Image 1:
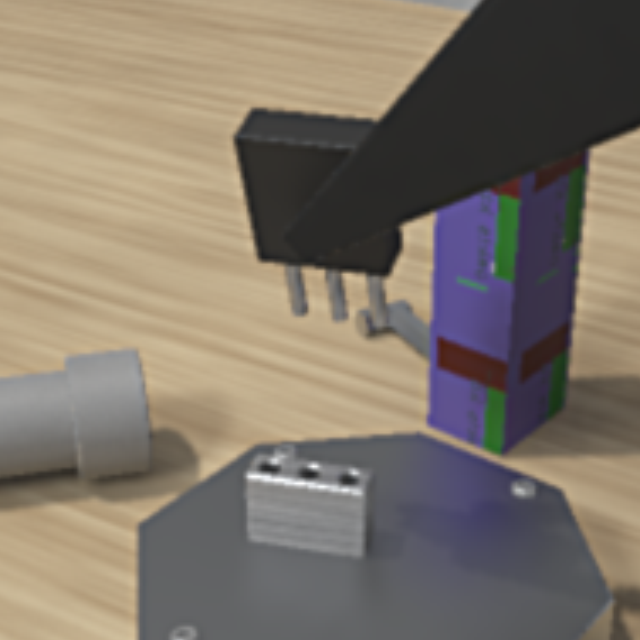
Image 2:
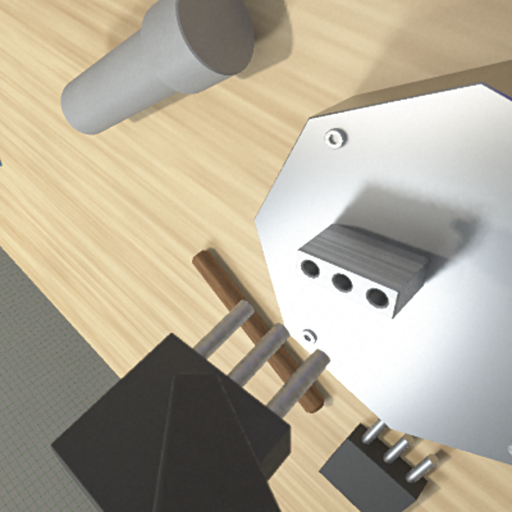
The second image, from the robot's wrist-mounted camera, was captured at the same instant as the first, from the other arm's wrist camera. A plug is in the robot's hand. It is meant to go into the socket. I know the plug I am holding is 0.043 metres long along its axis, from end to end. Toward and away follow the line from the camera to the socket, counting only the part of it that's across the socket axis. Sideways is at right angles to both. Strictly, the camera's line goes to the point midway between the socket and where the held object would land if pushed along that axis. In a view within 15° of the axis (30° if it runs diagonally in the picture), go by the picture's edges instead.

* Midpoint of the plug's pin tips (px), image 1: (340, 317)
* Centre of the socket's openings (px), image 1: (309, 472)
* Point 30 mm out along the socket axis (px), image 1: (307, 338)
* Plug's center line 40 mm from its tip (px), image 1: (313, 139)
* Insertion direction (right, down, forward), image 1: [-0.02, 0.86, 0.51]
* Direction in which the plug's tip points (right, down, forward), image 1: [0.08, 0.72, 0.69]
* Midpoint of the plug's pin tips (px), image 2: (283, 329)
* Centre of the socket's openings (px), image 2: (342, 283)
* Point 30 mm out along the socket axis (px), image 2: (264, 353)
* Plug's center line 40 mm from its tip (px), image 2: (117, 505)
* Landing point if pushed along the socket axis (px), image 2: (364, 257)
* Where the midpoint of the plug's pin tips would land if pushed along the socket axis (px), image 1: (340, 450)
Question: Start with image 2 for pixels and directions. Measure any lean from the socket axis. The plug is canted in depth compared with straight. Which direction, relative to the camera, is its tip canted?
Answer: Toward the camera
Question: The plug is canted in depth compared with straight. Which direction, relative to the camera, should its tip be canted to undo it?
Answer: Away from the camera
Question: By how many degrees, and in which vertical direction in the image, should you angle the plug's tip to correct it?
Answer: 4° down
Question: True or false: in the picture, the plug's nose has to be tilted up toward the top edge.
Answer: False
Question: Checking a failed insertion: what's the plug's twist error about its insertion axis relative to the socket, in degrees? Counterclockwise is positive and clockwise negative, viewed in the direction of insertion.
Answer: -4°
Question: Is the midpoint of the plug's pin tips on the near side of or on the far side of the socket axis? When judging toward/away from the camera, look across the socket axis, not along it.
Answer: Near side
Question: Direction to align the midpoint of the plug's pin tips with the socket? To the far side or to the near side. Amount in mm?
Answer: Far side, 9 mm
